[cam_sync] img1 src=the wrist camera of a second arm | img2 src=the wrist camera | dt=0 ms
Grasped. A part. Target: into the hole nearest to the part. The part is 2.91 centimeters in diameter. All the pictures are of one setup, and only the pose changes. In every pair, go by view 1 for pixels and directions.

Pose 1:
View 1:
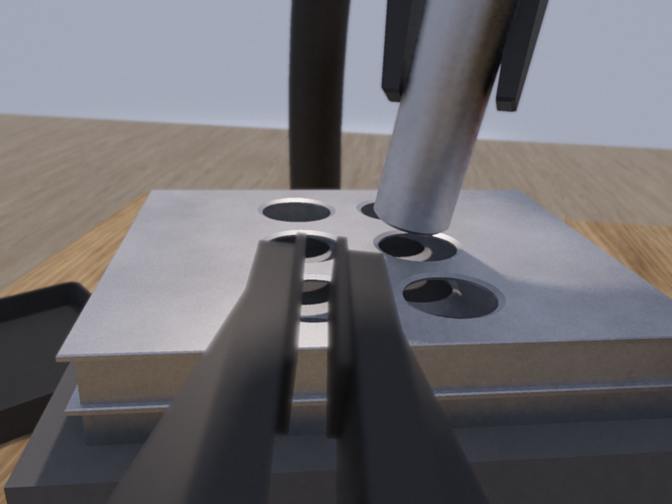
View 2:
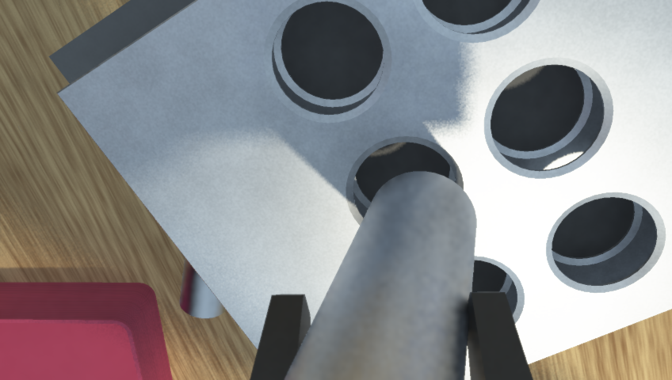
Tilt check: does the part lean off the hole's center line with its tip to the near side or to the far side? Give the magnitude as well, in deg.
3.4° to the far side
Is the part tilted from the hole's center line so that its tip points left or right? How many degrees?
10.4° left
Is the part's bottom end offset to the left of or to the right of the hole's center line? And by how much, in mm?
3.5 mm left
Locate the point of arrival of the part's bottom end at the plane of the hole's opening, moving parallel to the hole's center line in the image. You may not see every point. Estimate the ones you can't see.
(408, 238)

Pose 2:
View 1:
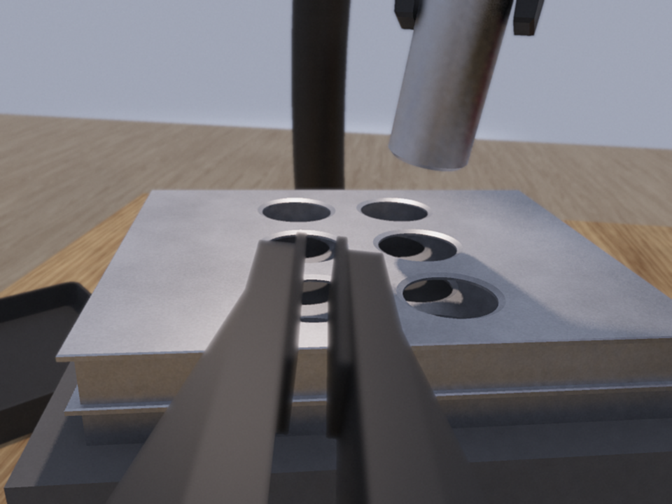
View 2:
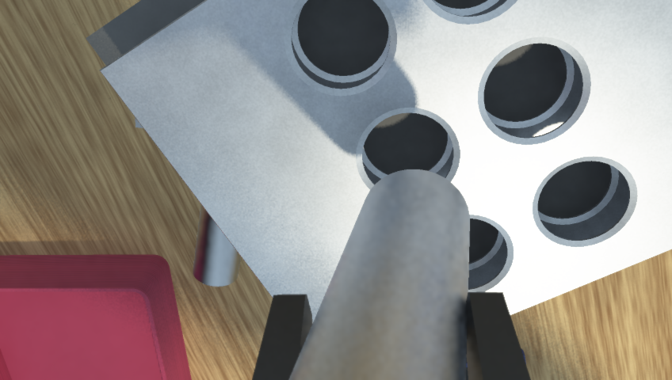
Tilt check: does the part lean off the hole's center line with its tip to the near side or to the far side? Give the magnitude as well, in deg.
3.8° to the far side
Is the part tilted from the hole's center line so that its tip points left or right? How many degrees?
8.8° left
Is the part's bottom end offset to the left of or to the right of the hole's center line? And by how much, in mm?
0.6 mm right
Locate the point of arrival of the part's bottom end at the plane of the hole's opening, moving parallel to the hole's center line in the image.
(419, 240)
